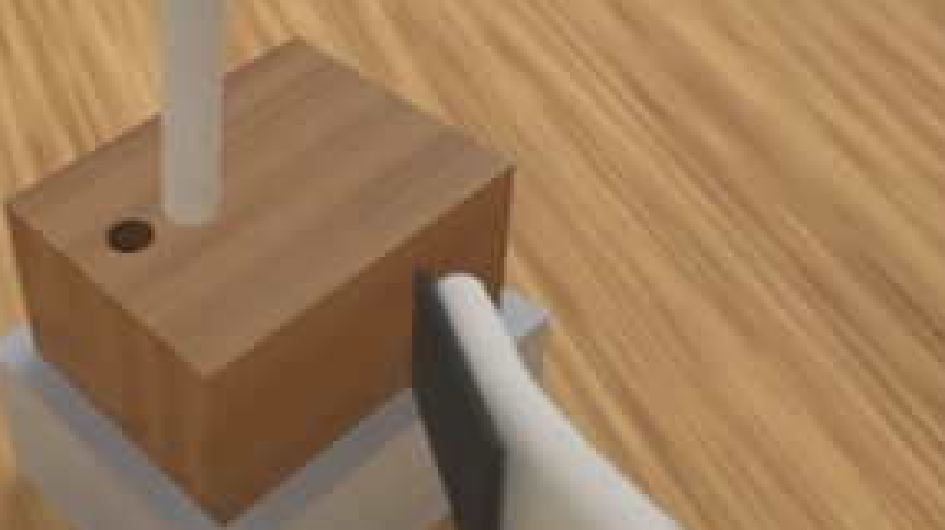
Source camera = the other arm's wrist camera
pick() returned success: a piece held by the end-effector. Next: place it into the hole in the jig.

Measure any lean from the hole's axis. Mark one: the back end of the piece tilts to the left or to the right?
right

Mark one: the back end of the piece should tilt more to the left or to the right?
left

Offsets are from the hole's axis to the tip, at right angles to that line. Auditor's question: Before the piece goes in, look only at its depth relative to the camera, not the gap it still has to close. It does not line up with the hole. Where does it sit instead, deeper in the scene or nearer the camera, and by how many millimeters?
Nearer the camera, 19 mm

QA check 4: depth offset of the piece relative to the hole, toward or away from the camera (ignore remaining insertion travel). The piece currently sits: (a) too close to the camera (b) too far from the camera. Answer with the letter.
a

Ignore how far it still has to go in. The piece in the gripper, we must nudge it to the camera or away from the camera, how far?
Away from the camera, 19 mm.

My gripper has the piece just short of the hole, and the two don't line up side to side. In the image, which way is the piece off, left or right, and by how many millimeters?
Right, 7 mm

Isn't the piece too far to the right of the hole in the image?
Yes

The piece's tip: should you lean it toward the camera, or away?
toward
